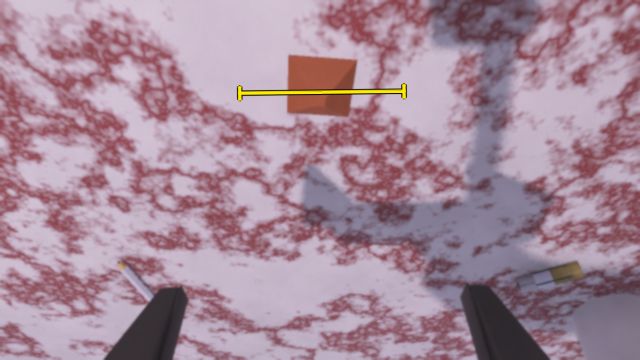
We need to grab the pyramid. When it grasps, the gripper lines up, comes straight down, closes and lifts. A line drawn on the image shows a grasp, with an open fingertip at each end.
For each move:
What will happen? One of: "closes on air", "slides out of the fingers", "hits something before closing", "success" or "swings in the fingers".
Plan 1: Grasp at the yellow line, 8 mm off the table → slides out of the fingers
